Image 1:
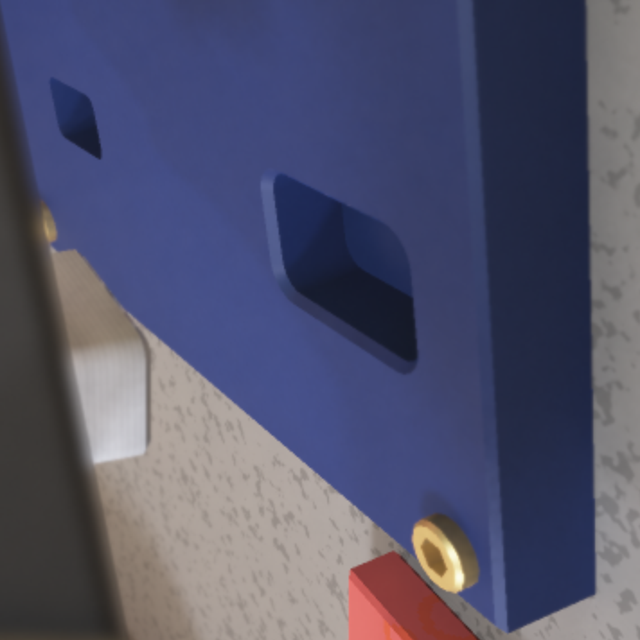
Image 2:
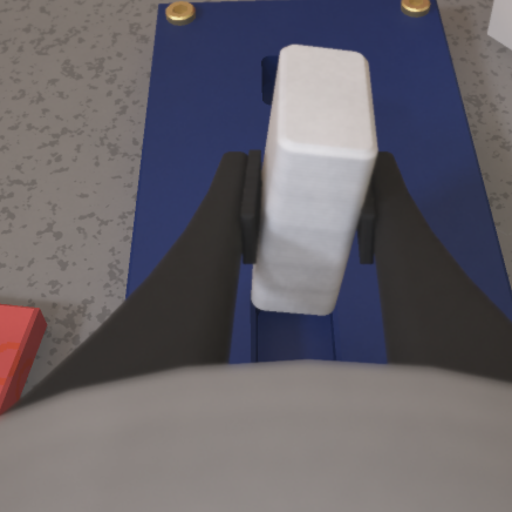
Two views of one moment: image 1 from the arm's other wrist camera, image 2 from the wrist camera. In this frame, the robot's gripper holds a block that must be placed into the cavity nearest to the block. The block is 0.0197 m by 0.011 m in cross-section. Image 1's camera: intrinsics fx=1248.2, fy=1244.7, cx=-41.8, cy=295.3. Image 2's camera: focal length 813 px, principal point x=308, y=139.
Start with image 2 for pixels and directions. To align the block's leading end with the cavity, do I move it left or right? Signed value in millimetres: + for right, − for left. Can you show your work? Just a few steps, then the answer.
Leading end at x=292, y=257, cavity at x=295, y=337
Gap along the axis ≈ 21.0 mm
Pushed straight in, it lands at x=294, y=334
Its miss has a component of 0.3 px left
Scale that way ≈ 6.38 px/mm
Offset = 0.3 / 6.38 = 0.0 mm
Answer: 0.0
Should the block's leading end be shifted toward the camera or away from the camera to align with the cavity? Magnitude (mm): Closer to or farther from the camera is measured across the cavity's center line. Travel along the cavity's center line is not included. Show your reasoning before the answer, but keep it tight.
Image 2: leading end at x=292, y=257, cavity at x=295, y=337
Image 1: leading end at x=114, y=345, cavity at x=333, y=266
Let g be the gap along the axis, d the offset away from image 2's camera, and s the offset to the right in image 2
s ≈ 0.0 mm
In image 2 it looks 10.6 mm out along the axis: 0.49 g + 0.87 d = 10.6
In image 1 it looks 18.9 mm out along the axis: 0.89 g + 0.38 d - 0.23 s = 18.9
Solving: g = 21.1 mm, d = 0.3 mm
Answer: toward, 0.3 mm
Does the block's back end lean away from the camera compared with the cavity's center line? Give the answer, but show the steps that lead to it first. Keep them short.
Leading end at x=292, y=257
20 mm back along its center line: x=315, y=150
If it were straight, that would be at x=290, y=162
The difference has a component of 12.8 px away from the camera
At about 6.22 px/mm, that's 12.8 / 6.22 = 2.1 mm
Its back end leans asin(2.1 / 20) = 6° that way, so its leading end points toward the camera
Answer: yes
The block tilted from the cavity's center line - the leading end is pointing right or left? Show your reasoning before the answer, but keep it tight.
Leading end at x=292, y=257
20 mm back along its center line: x=315, y=150
If it were straight, that would be at x=290, y=162
The difference has a component of 25.2 px right
At about 8.27 px/mm, that's 25.2 / 8.27 = 3.0 mm
Its back end leans asin(3.0 / 20) = 9° that way, so its leading end points left
Answer: left
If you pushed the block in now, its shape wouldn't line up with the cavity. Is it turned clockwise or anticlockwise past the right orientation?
It's turned clockwise past it.
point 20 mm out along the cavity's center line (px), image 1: x=127, y=343
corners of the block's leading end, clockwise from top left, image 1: x=81, y=252, x=151, y=344, x=151, y=449, x=83, y=345
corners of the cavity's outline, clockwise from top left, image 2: x=255, y=281, x=329, y=278, x=339, y=398, x=256, y=403
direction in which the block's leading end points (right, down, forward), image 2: [-0.15, 0.75, 0.65]
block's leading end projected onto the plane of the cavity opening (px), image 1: x=330, y=264
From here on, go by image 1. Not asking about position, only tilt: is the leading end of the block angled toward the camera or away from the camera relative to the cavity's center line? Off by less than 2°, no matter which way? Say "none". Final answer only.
none
